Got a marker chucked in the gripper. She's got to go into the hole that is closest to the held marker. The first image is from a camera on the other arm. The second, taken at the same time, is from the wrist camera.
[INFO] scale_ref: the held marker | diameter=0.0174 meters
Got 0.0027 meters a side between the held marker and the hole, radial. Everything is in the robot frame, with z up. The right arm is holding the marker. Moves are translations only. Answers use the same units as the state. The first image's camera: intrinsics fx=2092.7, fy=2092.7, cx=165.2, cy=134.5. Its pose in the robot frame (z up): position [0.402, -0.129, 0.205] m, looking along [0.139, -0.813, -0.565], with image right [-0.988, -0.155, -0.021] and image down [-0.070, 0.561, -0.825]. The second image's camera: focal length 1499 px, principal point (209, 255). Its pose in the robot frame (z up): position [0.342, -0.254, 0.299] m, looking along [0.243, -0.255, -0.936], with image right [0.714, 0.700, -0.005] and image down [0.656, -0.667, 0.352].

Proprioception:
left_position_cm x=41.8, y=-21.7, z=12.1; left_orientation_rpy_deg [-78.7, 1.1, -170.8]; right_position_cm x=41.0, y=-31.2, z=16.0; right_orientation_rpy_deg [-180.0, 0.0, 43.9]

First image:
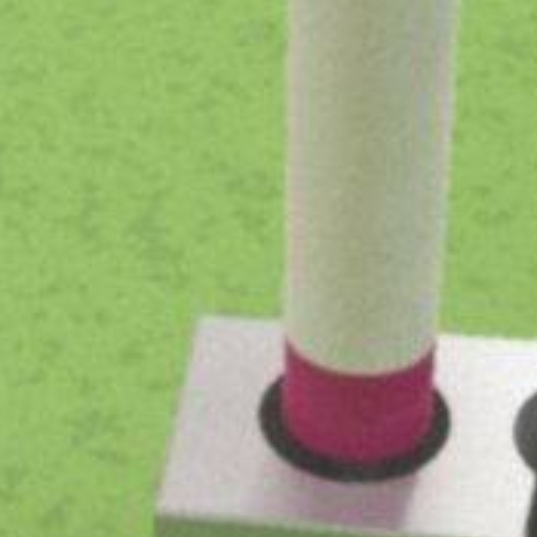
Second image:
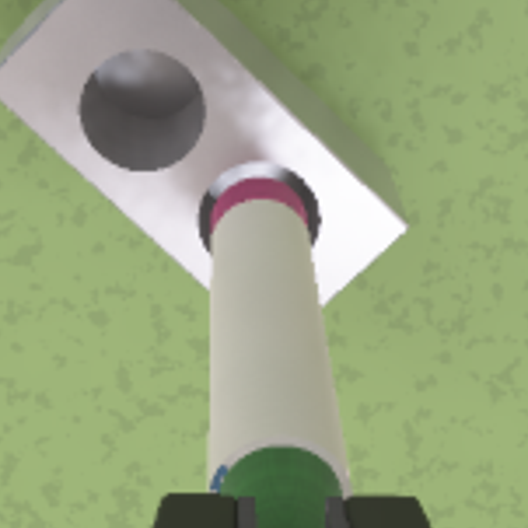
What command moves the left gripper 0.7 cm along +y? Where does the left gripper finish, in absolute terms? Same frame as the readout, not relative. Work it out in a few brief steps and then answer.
Now at x=41.8, y=-21.7, z=12.1
Move by x=0.0, y=0.7, z=0.0
x: 41.8 + 0.0 = 41.8
y: -21.7 + 0.7 = -21.0
z: 12.1 + 0.0 = 12.1
Answer: x=41.8, y=-21.0, z=12.1
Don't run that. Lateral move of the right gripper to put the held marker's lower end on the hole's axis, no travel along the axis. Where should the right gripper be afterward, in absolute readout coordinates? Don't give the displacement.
x=41.0, y=-31.2, z=16.0
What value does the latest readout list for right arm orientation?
[-180.0, 0.0, 43.9]
